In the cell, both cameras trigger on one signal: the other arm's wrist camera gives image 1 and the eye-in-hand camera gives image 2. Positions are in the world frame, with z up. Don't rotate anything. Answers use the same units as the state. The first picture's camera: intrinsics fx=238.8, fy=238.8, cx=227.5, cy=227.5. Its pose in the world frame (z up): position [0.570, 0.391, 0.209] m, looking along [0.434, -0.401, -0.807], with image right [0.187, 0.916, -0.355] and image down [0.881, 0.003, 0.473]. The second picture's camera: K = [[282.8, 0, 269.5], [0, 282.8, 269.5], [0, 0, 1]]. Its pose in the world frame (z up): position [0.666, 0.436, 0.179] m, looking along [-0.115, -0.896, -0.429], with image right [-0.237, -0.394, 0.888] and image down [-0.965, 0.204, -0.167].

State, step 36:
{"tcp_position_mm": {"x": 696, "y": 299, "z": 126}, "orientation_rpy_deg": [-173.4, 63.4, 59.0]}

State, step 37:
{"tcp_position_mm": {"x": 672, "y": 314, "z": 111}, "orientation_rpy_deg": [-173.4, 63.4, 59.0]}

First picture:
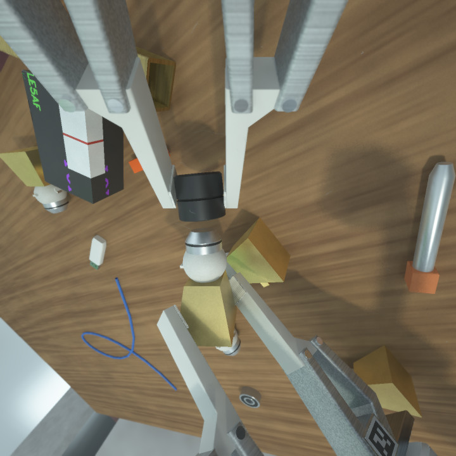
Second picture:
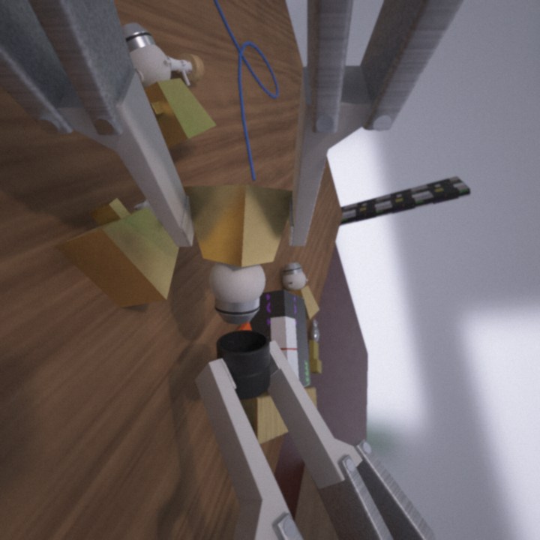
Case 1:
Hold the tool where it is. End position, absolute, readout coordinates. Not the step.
{"x": 672, "y": 314, "z": 111}
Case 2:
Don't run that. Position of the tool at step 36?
{"x": 696, "y": 299, "z": 126}
